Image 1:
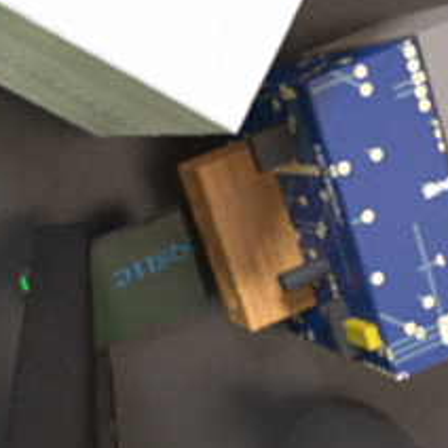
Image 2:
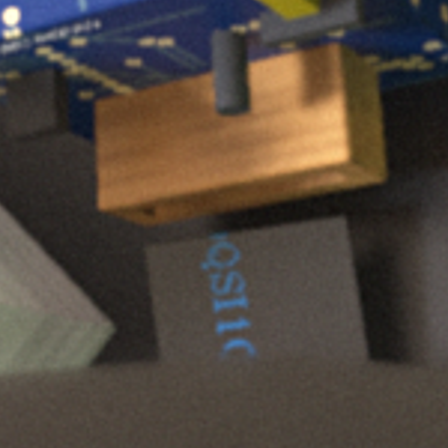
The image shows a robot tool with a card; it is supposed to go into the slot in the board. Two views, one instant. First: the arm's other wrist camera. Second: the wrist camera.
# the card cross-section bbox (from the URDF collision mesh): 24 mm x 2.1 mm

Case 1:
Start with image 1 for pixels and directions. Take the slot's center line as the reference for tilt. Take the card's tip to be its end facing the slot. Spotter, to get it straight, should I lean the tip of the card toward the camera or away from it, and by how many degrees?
Away from the camera, 6°
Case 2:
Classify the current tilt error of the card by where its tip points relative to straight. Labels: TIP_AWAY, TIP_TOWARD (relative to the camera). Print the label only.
TIP_TOWARD
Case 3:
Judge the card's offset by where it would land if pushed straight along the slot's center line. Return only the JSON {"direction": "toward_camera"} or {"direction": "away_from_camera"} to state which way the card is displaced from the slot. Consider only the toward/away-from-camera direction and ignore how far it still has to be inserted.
{"direction": "away_from_camera"}
